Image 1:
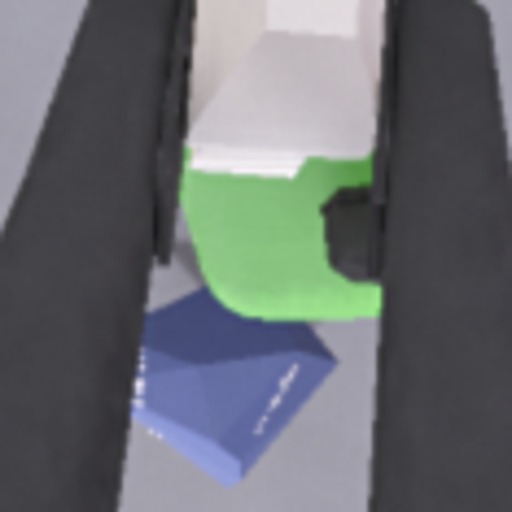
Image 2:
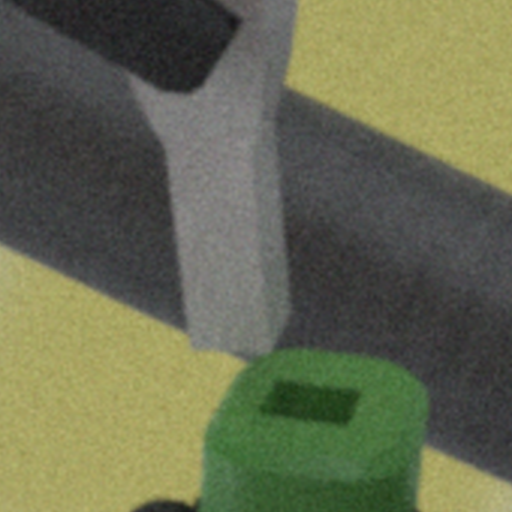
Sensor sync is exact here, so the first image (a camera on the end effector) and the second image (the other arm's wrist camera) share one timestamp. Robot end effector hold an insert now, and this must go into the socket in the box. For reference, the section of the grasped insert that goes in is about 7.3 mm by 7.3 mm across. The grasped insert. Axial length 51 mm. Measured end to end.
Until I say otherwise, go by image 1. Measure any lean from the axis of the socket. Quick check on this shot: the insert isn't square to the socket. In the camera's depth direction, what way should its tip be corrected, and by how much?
Toward the camera, 8°
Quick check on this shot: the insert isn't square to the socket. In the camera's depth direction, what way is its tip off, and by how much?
Away from the camera, 8°
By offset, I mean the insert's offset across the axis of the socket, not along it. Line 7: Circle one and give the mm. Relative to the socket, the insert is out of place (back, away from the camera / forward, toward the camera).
Forward, toward the camera, 7 mm
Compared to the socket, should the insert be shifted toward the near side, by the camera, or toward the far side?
Toward the far side, 7 mm.
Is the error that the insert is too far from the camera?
No
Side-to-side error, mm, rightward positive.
-6 mm
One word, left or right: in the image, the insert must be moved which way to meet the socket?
right
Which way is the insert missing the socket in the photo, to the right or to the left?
It's missing it to the left.
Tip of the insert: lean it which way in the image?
Right
